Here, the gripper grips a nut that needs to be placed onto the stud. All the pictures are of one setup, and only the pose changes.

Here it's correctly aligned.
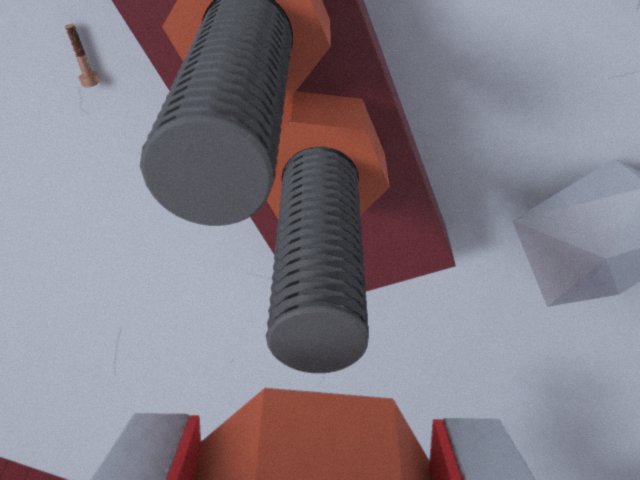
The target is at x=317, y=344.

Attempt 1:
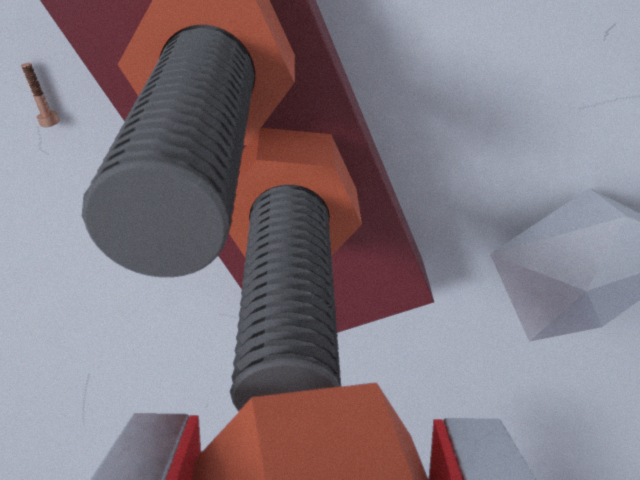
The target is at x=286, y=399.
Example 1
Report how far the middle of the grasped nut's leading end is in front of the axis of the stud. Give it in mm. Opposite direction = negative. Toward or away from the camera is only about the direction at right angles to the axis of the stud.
0.6

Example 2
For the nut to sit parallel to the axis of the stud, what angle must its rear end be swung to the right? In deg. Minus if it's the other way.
-12

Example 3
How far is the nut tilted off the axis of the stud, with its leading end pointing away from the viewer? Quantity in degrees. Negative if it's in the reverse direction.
-2
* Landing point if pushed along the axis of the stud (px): x=303, y=397

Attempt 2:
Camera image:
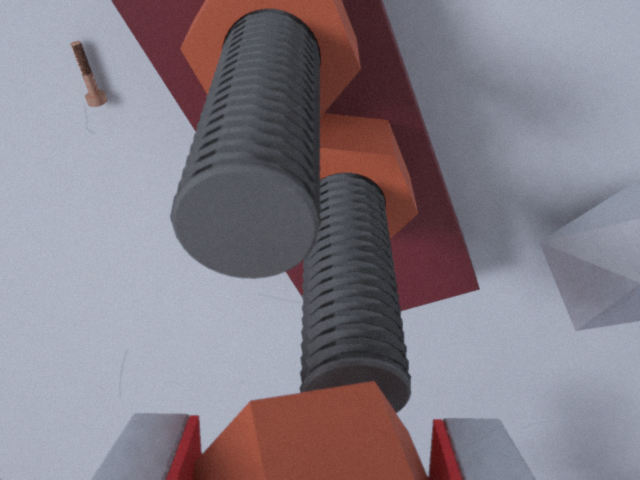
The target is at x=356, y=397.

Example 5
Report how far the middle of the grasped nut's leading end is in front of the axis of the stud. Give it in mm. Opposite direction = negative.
0.6

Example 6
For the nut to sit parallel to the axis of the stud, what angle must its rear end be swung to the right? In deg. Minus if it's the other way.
-15

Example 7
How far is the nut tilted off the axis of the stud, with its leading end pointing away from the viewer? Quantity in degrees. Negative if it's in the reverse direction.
-1
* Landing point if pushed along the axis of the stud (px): x=303, y=395

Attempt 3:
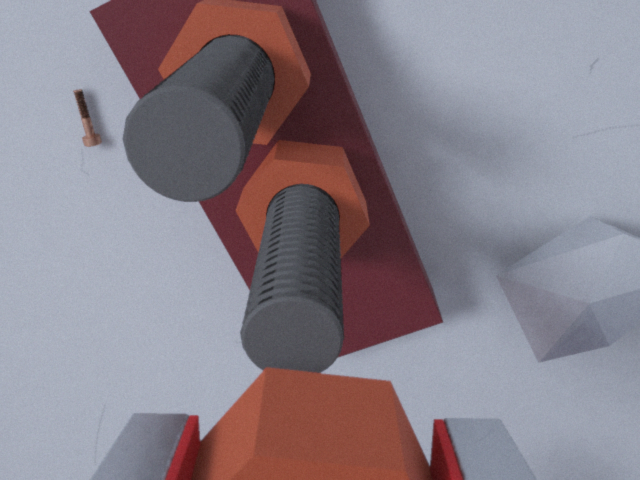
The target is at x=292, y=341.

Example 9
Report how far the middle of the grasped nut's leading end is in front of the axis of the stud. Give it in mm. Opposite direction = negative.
-5.7

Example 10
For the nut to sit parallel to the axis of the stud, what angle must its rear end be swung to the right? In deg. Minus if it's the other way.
0

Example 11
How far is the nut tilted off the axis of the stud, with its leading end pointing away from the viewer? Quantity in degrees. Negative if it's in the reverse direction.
2
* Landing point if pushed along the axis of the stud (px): x=317, y=366

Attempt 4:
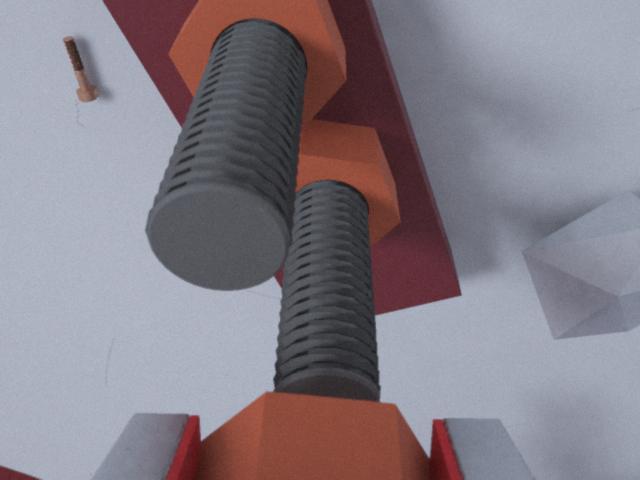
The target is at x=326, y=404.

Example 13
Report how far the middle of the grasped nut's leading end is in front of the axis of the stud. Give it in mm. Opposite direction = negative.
4.0

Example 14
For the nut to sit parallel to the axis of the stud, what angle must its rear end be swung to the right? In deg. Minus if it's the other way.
1

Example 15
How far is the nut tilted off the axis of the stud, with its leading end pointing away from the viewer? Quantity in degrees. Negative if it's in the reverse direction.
-2
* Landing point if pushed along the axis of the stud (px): x=318, y=392

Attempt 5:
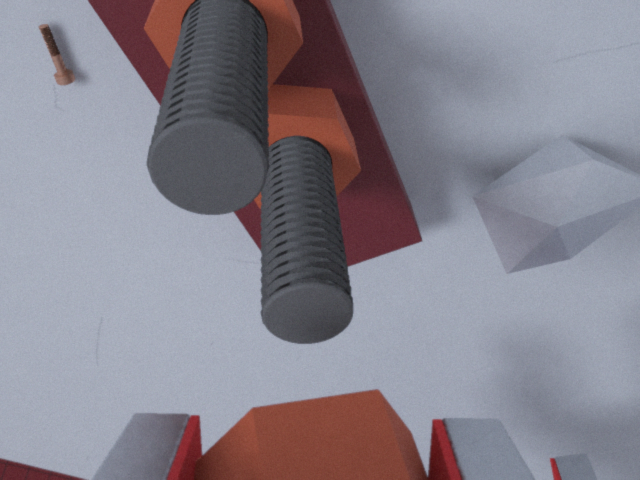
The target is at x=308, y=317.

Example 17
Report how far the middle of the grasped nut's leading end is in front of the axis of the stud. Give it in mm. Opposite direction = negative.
5.9

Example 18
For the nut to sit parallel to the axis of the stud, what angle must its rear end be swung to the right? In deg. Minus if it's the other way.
-9

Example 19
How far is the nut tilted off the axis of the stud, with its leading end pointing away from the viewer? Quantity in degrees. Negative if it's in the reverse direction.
-4
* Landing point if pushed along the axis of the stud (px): x=295, y=299

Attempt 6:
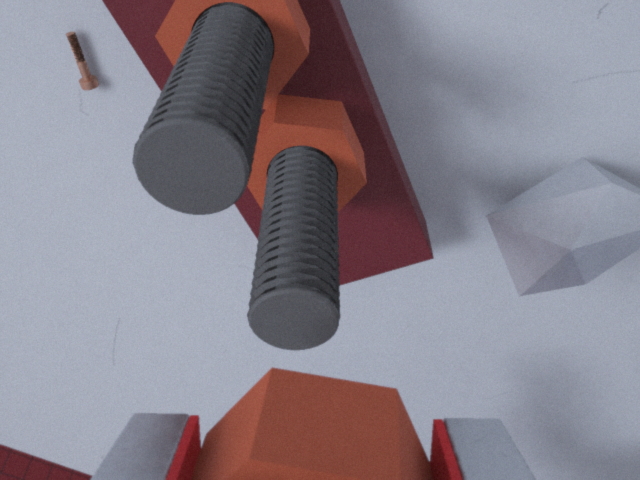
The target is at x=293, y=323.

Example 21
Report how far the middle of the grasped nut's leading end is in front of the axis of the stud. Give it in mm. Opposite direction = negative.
6.2

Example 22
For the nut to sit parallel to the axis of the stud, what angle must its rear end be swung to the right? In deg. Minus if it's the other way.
5

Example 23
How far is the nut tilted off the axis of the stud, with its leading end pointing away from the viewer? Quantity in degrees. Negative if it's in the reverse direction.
12
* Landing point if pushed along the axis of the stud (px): x=321, y=304

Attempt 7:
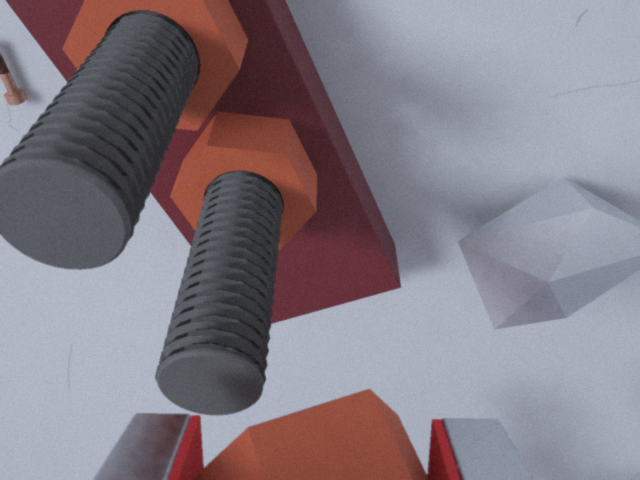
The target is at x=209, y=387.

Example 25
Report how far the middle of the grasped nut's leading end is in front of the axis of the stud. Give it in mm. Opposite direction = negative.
3.8

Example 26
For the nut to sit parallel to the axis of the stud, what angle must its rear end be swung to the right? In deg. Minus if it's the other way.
-24

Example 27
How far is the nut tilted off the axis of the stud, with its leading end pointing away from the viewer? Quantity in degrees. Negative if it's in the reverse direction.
-9
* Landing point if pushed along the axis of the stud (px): x=299, y=383
